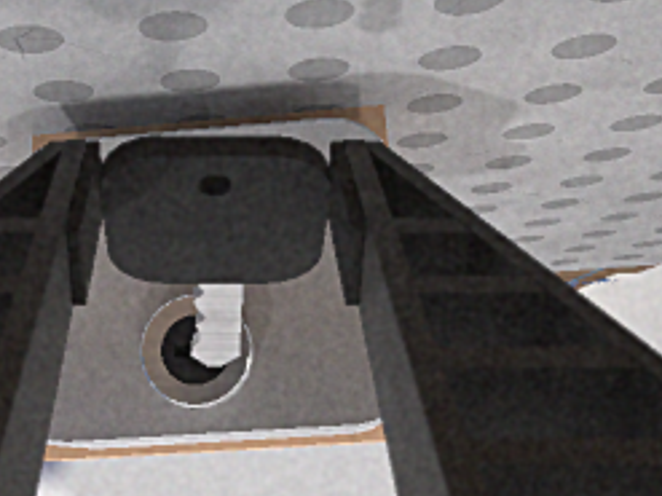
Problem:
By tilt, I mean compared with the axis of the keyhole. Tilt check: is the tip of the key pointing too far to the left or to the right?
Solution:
left

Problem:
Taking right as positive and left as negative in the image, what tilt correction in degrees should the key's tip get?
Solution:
6°

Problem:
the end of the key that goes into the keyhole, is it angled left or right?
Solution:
left

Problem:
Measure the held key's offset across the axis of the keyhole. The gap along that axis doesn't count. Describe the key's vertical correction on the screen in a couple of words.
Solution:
Move it up

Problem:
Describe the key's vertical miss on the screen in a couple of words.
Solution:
Too far down

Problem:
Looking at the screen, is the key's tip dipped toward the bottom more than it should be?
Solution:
Yes

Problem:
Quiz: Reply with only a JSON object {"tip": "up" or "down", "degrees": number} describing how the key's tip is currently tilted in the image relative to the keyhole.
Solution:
{"tip": "down", "degrees": 21}

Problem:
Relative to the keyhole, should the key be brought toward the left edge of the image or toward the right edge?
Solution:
It should be brought toward the left edge.

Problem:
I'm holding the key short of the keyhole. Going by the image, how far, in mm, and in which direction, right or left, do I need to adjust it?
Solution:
7.8 mm, left
